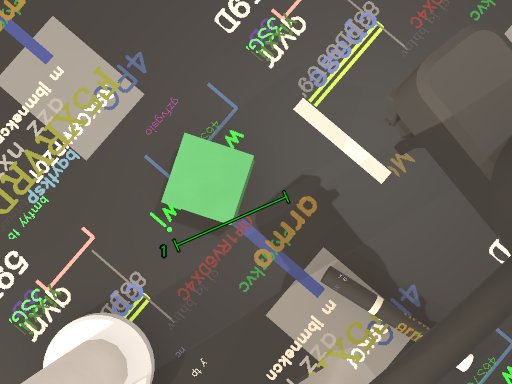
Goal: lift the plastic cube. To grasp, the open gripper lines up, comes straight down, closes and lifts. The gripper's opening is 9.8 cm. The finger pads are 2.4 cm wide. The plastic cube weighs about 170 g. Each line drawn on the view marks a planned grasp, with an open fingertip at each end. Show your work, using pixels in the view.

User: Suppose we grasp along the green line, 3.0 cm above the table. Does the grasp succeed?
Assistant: Open fingertips: [176, 245] and [286, 196]
Way in: clear.
The fingers overlap it by 2.7 cm from their tips.
They meet a corner or a slope.
That's too steep for friction to hold.
Answer: No
